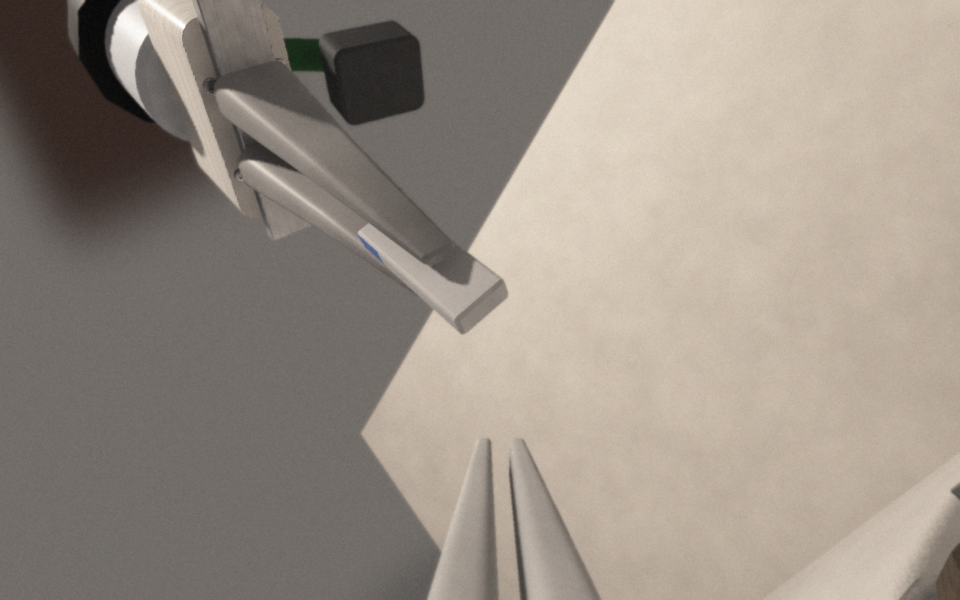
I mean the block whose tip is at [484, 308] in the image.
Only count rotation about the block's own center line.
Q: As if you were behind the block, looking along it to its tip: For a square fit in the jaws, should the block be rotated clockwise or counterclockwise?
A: counterclockwise
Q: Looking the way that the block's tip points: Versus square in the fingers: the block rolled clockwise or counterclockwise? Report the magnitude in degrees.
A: 17 deg clockwise
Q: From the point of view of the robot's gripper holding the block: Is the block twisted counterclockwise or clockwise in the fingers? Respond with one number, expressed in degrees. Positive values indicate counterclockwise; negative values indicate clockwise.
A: -17
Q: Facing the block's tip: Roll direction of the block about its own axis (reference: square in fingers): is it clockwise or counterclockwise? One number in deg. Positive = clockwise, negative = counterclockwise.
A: -17
